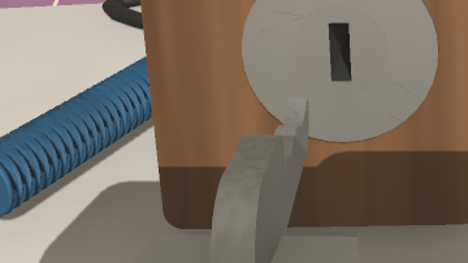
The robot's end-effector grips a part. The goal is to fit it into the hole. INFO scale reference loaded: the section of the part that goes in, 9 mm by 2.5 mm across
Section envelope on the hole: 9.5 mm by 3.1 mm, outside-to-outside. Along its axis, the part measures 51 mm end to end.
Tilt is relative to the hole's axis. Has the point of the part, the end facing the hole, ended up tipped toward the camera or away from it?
Away from it
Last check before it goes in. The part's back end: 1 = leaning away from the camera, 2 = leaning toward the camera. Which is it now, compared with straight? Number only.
2
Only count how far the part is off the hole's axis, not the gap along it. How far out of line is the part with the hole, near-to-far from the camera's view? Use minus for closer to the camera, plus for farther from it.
+7.2 mm
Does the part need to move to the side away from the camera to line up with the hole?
No
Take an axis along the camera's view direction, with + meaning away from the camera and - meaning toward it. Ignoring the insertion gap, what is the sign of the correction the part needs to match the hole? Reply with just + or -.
-
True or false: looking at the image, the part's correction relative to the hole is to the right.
True
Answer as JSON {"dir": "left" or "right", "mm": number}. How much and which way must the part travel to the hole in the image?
{"dir": "right", "mm": 2.6}
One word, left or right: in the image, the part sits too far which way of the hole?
left
